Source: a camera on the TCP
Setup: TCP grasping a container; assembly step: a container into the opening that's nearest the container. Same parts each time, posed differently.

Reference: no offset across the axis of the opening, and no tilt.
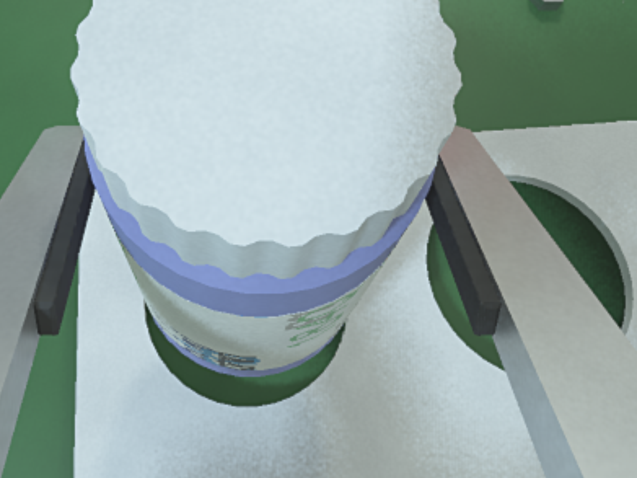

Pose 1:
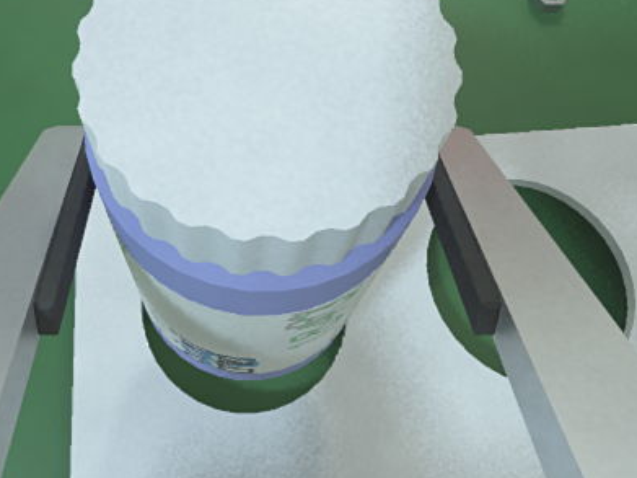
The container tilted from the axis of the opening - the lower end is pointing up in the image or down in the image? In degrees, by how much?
1° down
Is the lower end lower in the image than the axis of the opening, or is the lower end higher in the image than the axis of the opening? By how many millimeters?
0.6 mm higher
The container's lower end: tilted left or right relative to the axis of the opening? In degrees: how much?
0°
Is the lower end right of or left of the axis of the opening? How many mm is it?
0.1 mm right
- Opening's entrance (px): (244, 298)
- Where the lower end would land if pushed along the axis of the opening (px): (245, 295)

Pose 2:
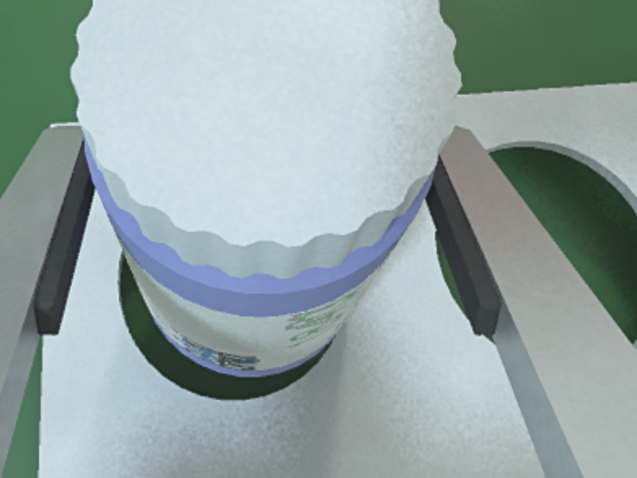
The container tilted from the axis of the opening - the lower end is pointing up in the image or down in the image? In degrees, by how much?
4° down
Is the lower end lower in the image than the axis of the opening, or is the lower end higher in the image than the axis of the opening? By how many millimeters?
1.2 mm higher
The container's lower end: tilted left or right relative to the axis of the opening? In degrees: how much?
0°
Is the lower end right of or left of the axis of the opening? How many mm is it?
3.1 mm right
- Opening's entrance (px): (233, 273)
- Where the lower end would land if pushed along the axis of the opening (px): (247, 267)

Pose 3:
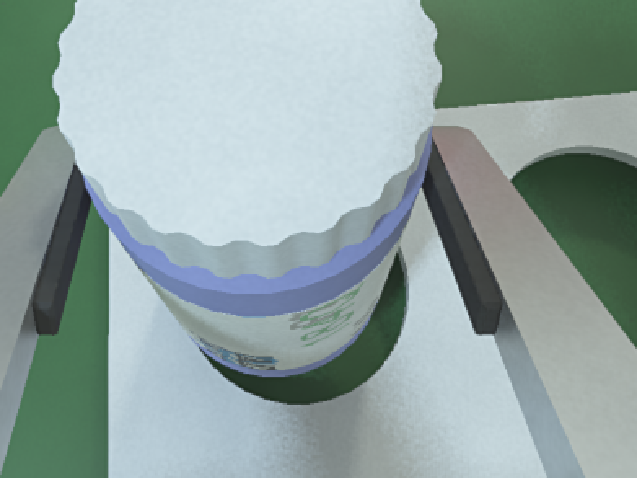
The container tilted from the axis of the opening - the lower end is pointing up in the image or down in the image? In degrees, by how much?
0°
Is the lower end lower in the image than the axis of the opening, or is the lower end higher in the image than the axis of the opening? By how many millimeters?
1.2 mm higher
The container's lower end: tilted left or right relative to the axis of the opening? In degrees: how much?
3° right
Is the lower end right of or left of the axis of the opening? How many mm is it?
4.6 mm left
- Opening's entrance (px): (293, 278)
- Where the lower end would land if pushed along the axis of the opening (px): (271, 273)

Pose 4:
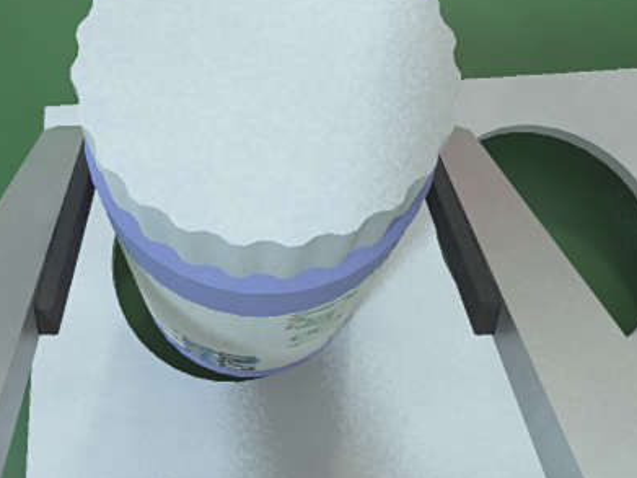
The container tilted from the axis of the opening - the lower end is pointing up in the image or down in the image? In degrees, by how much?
1° down
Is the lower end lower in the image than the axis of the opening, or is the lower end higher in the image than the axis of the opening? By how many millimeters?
1.8 mm lower
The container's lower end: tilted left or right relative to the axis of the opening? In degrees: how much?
1° right
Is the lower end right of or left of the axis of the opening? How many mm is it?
3.8 mm right
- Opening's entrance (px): (229, 254)
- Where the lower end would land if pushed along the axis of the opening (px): (248, 263)
